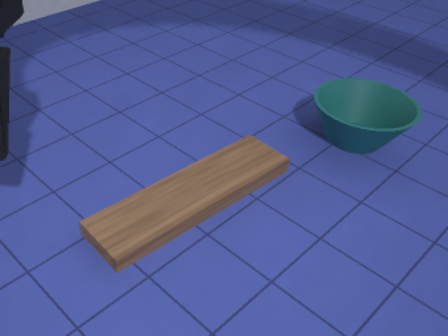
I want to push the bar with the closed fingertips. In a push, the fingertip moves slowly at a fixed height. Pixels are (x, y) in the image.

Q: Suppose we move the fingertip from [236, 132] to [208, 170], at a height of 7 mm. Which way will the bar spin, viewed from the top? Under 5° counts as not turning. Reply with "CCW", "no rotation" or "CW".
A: CW
